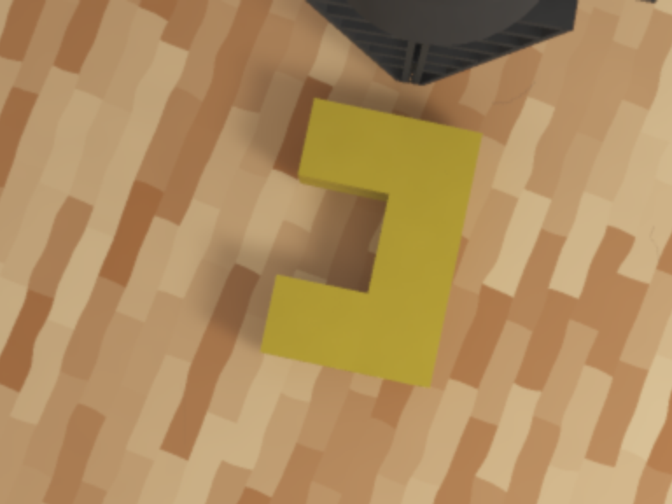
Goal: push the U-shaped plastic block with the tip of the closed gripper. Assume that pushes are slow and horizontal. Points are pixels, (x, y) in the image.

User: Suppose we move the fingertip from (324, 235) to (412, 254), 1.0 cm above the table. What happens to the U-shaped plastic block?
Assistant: It slides along with almost no turn.
